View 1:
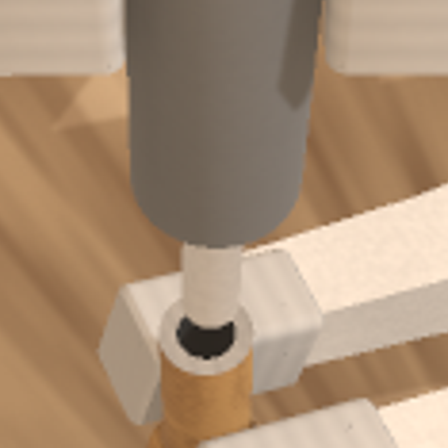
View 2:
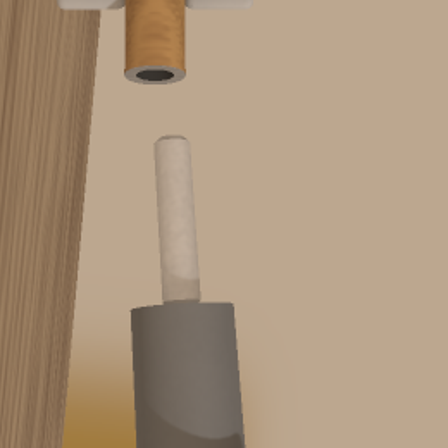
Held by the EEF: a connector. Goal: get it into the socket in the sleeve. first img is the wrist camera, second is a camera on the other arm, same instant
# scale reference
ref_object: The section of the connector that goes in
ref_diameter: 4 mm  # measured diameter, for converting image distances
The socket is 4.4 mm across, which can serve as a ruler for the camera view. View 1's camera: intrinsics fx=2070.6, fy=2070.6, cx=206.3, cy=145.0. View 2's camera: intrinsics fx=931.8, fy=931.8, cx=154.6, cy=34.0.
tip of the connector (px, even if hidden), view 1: [210, 305]
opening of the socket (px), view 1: [206, 333]
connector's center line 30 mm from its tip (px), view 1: [220, 65]
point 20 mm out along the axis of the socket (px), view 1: [205, 181]
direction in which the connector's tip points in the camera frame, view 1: [-0.02, 0.52, 0.85]
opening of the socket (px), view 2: [155, 75]
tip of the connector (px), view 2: [171, 138]
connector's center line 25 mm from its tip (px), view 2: [186, 379]
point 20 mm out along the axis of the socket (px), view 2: [155, 256]
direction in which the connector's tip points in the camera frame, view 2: [-0.05, -0.94, 0.35]
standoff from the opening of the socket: 7 mm
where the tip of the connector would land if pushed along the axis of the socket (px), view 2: [171, 76]
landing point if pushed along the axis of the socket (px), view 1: [210, 355]
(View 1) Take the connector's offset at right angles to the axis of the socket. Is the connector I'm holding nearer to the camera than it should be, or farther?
It's nearer than it should be.
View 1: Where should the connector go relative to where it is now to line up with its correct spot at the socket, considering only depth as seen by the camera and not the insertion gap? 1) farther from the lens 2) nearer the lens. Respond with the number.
1
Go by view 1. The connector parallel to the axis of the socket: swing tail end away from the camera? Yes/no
yes
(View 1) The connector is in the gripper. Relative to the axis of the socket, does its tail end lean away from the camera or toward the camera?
toward
